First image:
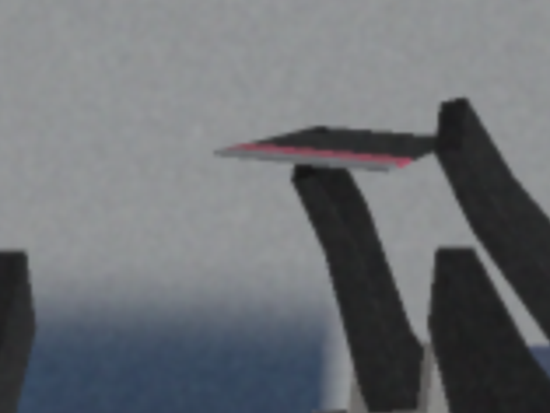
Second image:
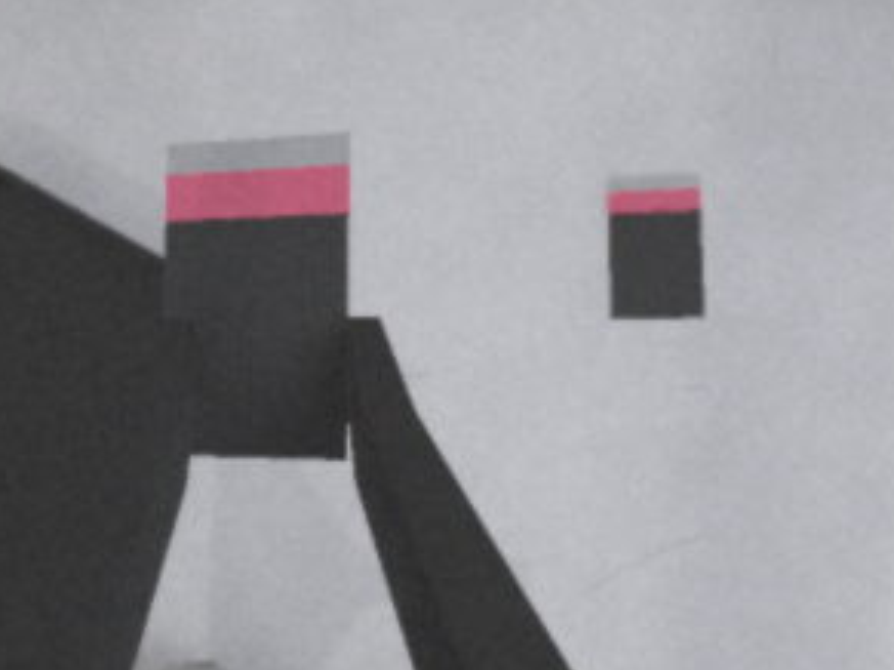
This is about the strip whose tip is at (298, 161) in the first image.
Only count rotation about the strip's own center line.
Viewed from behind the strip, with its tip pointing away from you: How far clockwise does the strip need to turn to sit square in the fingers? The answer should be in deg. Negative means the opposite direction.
16
